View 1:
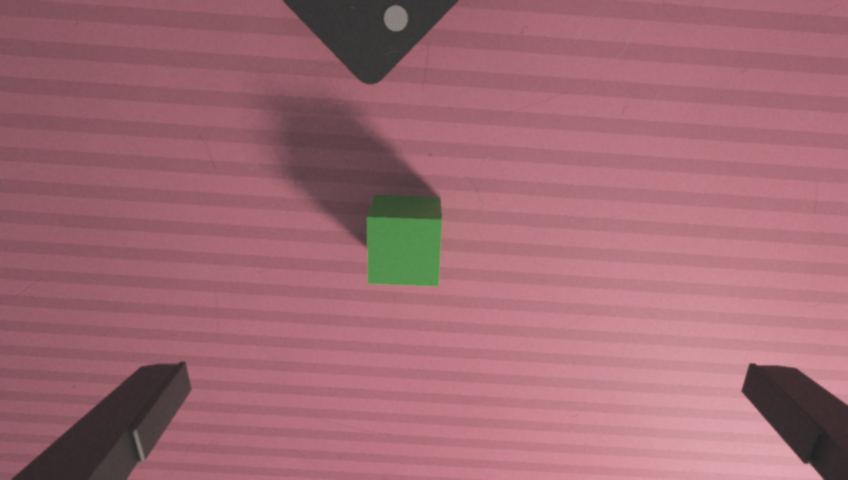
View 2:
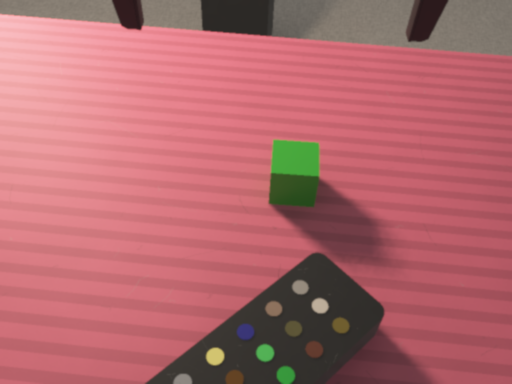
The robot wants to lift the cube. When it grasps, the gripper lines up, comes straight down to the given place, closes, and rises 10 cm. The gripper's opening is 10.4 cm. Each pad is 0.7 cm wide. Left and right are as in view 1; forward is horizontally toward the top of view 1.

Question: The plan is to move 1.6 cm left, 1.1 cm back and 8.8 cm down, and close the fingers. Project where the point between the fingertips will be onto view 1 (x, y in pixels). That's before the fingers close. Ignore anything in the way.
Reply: (401, 244)

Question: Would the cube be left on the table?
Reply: No

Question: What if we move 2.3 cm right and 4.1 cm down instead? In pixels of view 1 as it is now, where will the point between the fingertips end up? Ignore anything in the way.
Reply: (541, 277)

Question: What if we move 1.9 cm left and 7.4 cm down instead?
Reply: (390, 232)

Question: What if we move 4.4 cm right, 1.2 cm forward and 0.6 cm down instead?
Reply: (699, 304)

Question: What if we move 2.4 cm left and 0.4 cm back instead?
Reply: (338, 391)

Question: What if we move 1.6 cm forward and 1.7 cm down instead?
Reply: (462, 262)

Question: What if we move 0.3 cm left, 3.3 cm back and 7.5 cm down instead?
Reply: (438, 318)

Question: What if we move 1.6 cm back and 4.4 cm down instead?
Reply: (453, 324)
